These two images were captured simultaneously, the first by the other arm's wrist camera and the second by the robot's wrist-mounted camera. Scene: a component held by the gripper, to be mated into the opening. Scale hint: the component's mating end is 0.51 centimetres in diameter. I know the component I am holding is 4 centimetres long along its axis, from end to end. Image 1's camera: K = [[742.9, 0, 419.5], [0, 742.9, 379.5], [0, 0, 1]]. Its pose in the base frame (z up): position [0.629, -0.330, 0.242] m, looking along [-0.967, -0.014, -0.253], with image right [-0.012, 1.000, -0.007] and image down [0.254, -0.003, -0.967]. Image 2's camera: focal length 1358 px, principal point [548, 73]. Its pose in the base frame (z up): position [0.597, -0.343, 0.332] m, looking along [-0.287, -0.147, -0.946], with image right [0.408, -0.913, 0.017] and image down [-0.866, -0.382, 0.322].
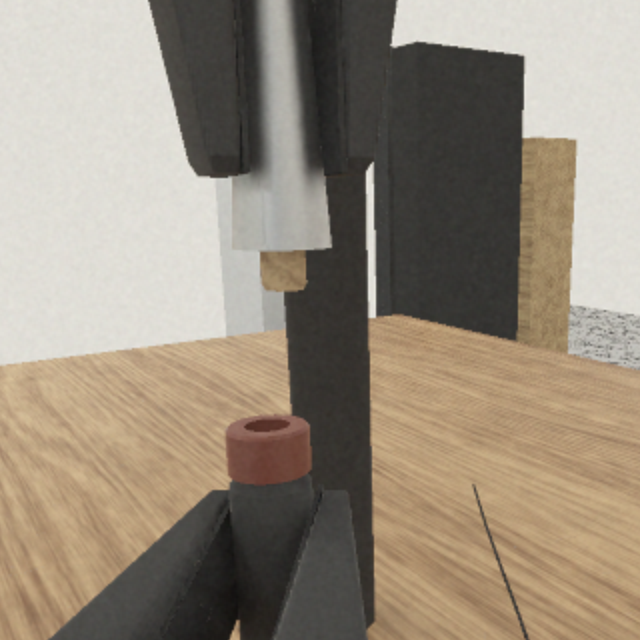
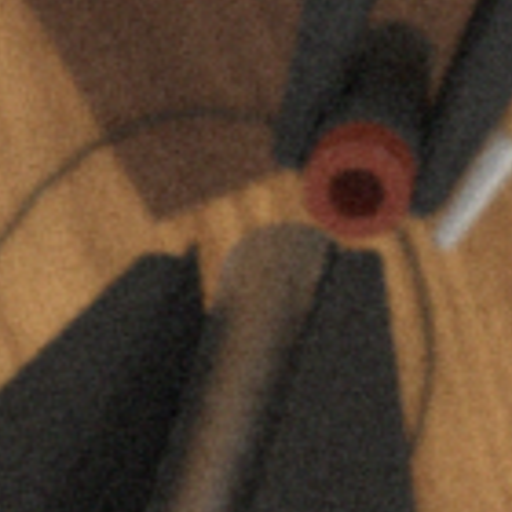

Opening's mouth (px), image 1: [267, 425]
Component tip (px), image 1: [284, 289]
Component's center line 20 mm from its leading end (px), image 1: [274, 105]
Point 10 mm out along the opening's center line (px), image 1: [262, 344]
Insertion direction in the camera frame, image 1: [0.01, 0.97, 0.23]
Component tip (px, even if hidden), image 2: [300, 256]
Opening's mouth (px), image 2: [356, 194]
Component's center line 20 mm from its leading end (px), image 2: [254, 393]
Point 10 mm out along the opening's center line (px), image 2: [342, 242]
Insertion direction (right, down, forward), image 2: [-0.01, -0.34, 0.94]
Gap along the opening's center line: 0.017 m
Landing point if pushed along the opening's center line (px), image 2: [328, 174]
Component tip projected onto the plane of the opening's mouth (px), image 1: [291, 427]
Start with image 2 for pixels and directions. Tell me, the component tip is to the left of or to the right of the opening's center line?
Left
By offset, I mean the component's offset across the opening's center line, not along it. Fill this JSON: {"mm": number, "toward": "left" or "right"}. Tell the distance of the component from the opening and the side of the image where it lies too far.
{"mm": 3, "toward": "left"}
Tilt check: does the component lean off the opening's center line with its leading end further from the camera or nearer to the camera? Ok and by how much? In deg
0 deg
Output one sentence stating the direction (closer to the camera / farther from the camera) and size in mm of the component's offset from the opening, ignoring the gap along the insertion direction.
The component is 1 mm closer to the camera.
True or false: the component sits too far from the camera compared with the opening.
False
